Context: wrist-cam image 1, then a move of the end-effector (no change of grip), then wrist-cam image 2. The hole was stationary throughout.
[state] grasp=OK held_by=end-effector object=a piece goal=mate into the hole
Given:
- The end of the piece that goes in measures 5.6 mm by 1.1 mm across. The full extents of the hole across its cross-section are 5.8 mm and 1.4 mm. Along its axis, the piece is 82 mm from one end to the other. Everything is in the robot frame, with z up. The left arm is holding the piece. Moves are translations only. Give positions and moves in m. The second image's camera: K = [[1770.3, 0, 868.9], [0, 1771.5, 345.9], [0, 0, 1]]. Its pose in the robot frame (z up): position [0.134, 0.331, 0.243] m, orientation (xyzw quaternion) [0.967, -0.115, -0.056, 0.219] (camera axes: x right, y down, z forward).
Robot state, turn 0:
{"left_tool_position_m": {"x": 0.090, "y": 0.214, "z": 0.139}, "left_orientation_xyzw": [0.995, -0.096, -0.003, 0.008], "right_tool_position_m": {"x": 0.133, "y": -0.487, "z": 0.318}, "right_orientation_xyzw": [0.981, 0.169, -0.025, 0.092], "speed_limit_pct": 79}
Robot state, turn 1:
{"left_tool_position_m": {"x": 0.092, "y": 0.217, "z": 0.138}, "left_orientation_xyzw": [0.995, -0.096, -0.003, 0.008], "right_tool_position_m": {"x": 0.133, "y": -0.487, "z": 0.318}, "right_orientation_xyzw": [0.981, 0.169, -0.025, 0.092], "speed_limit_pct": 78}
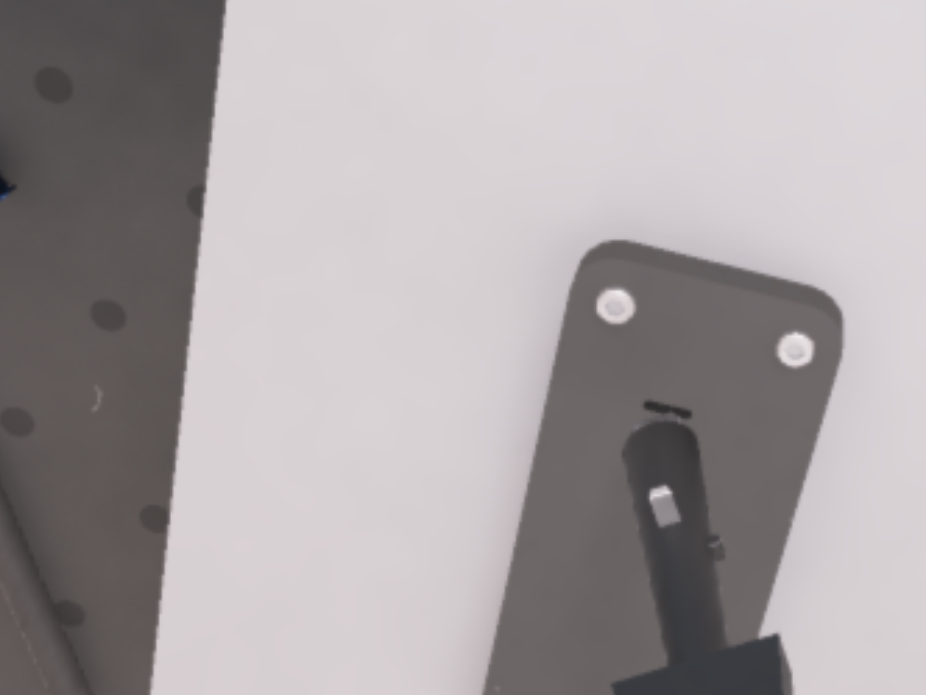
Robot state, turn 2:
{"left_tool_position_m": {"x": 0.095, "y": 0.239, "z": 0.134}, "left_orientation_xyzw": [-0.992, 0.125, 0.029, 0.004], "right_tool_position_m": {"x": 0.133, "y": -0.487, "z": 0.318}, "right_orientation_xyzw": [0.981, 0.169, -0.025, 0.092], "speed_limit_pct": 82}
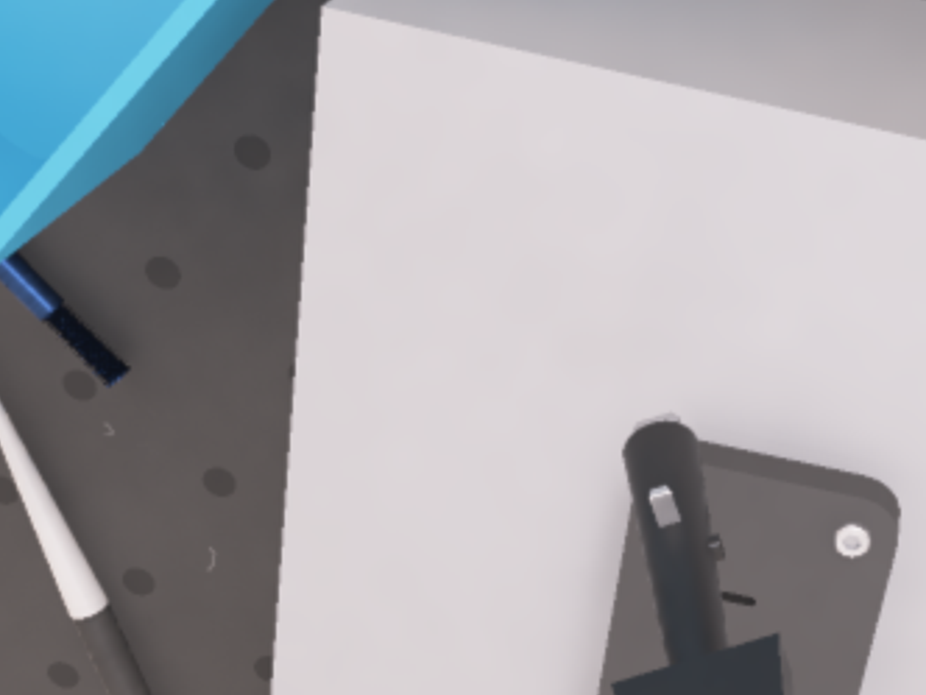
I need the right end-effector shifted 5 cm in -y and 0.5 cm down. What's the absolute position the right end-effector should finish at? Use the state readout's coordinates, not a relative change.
{"x": 0.133, "y": -0.537, "z": 0.313}
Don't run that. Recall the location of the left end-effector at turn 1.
{"x": 0.092, "y": 0.217, "z": 0.138}
